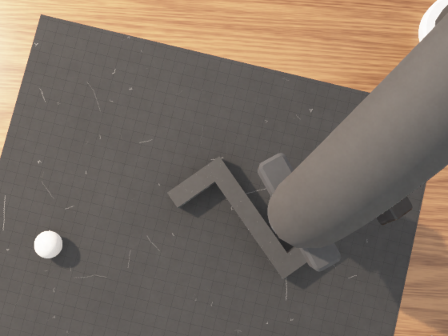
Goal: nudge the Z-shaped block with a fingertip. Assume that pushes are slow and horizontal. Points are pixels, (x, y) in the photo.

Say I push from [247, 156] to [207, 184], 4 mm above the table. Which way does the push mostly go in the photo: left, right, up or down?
left

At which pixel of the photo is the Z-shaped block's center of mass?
[250, 217]

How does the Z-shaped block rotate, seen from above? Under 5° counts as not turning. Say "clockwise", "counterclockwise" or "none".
counterclockwise
